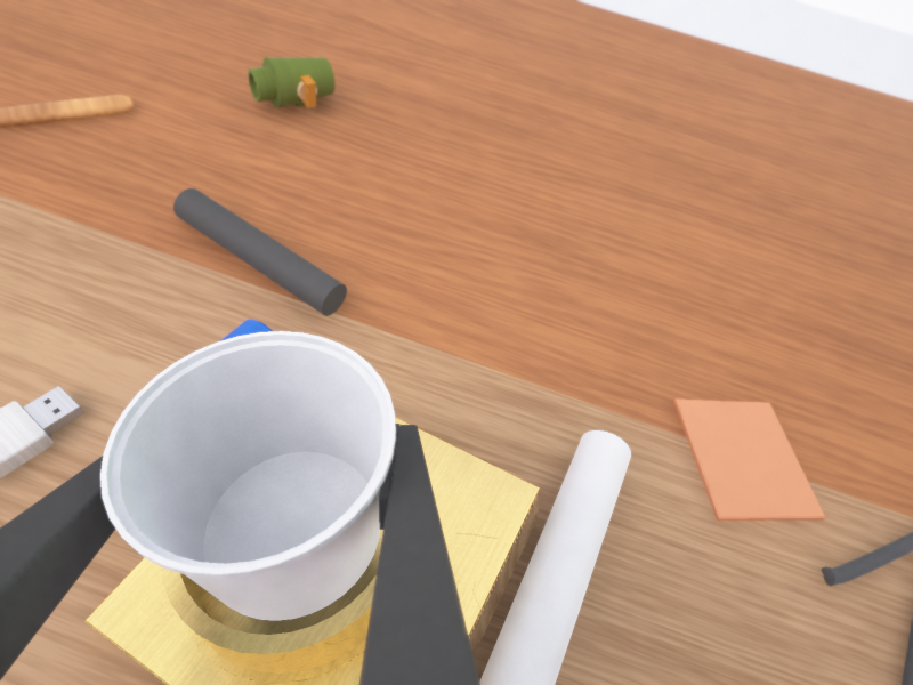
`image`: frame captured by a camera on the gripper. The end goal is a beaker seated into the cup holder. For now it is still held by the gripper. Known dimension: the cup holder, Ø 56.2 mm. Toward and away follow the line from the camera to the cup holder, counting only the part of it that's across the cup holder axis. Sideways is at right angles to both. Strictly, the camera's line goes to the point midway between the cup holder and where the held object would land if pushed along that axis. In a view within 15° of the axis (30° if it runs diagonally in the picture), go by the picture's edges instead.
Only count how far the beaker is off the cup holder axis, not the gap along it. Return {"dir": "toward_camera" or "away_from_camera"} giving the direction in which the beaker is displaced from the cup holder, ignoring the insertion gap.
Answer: {"dir": "toward_camera"}

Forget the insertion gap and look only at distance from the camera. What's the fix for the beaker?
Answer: Move it away from the camera.

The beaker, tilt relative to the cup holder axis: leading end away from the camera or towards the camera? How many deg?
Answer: towards, 0.1 deg

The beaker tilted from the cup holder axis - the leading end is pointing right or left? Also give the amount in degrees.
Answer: left, 0.1 deg

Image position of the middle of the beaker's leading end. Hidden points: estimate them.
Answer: (293, 526)

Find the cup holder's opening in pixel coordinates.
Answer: (290, 519)

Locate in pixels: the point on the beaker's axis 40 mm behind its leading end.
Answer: (259, 442)

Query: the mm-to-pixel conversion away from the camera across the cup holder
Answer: 3.4

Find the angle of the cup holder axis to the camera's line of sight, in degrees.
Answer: 27.9 deg

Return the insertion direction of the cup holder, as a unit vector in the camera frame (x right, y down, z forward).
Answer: [-0.05, 0.68, 0.73]

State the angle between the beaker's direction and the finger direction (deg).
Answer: 65.1 deg

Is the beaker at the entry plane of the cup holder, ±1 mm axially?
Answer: no

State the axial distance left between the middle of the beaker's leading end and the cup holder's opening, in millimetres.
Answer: 3.0 mm

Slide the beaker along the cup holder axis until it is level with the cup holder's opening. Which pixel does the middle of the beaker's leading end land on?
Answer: (295, 531)

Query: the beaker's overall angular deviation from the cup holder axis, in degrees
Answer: 0.1 deg
